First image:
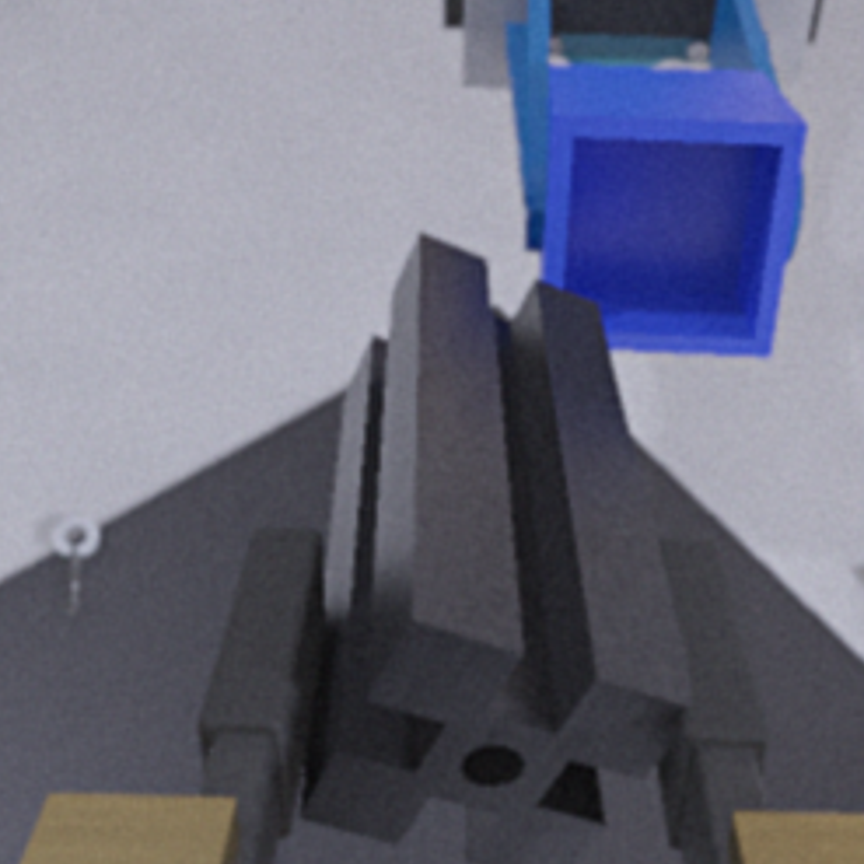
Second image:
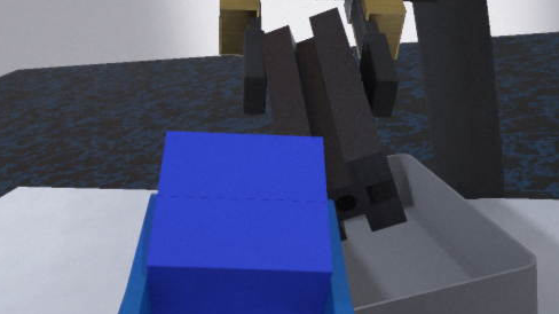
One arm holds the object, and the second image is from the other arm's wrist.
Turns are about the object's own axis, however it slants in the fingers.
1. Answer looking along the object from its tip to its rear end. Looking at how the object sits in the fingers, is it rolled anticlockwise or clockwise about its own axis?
anticlockwise
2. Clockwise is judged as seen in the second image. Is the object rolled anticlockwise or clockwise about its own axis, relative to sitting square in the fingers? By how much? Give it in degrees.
23 degrees anticlockwise
